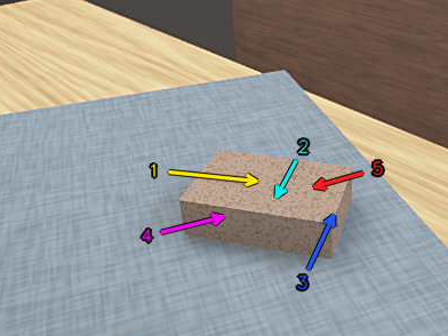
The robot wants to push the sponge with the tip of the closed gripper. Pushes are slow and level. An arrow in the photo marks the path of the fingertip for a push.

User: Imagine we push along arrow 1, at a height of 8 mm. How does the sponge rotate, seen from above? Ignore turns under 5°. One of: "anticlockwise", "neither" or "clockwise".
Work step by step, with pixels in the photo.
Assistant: The push goes from [169, 172] to [256, 181].
In the photo, it goes mostly right.
The center of mass is at [270, 199]. Projected to the push's height, it's at [271, 207].
The push's line passes above the center of mass.
Pushing right, above the center of mass, turns it clockwise.
Answer: clockwise
